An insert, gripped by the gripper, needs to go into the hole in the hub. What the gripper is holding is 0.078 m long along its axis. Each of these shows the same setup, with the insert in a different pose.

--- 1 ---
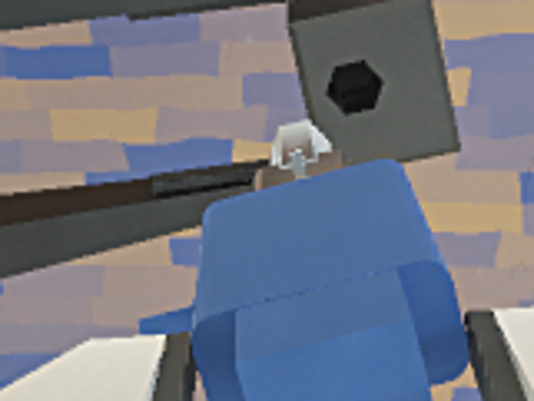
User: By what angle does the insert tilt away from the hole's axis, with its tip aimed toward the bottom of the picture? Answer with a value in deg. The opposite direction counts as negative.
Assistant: 0
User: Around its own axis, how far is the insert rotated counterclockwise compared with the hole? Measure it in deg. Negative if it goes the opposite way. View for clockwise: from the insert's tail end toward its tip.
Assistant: +2
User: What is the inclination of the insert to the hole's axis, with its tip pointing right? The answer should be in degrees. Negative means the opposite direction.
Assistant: -2
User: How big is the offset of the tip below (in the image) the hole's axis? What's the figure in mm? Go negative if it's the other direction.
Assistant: +2.3
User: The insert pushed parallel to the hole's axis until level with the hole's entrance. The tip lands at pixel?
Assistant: [297, 102]

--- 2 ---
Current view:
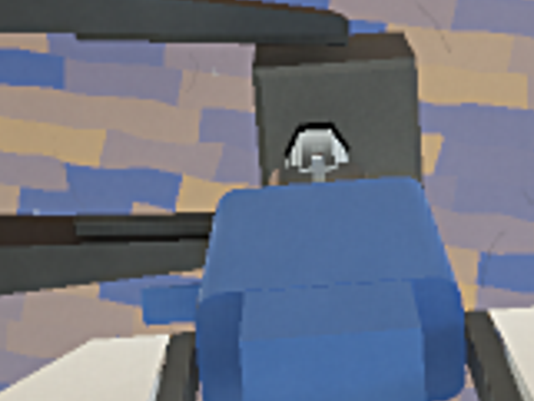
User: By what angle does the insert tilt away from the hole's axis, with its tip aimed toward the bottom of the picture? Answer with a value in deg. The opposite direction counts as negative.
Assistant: 0
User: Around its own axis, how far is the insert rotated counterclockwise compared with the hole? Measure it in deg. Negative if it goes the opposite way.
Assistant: 0
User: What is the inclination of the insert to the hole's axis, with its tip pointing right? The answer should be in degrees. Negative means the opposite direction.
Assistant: 0
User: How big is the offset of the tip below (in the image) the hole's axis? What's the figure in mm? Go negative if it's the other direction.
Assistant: 0.0
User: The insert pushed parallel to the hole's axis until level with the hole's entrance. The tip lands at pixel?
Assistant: [317, 150]

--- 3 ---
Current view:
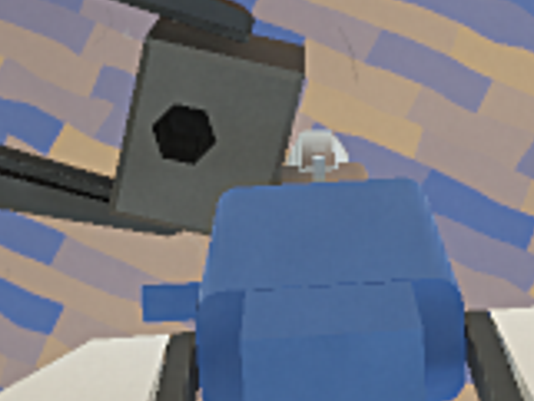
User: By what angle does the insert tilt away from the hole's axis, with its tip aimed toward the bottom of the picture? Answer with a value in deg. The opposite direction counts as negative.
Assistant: 0
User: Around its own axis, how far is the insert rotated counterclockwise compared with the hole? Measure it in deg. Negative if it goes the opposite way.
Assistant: +16
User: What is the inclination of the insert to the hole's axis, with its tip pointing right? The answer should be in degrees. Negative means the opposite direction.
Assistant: 0
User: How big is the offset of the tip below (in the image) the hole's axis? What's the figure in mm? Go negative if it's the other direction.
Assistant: +2.1
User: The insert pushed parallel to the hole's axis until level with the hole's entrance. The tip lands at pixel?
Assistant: [317, 148]

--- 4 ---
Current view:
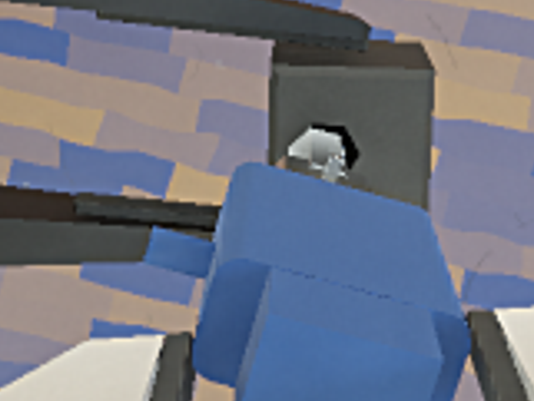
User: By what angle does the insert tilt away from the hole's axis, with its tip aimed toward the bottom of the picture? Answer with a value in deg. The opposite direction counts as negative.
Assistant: 0
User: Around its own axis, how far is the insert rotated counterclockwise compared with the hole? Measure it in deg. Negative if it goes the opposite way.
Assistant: -15
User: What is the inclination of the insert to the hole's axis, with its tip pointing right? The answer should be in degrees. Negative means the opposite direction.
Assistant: -1
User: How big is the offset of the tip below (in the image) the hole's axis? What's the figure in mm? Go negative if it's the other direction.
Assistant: -0.2
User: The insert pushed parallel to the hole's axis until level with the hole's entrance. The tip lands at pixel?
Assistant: [317, 152]

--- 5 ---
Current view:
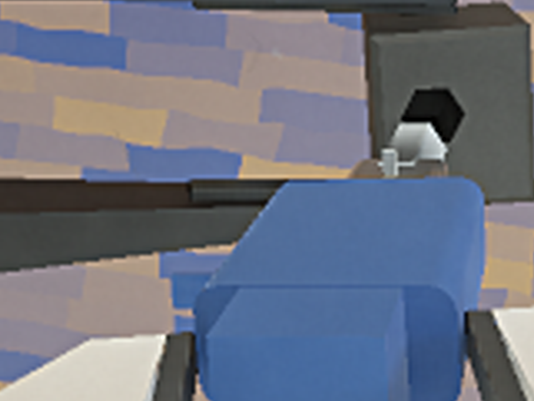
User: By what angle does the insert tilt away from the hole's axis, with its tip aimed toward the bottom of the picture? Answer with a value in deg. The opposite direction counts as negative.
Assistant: -1
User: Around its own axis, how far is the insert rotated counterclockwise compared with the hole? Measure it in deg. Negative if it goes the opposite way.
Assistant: 0
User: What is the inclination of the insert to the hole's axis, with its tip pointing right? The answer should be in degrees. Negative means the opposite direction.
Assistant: +12
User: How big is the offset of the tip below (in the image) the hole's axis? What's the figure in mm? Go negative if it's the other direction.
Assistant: +2.5
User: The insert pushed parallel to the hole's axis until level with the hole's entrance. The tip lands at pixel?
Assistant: [410, 133]
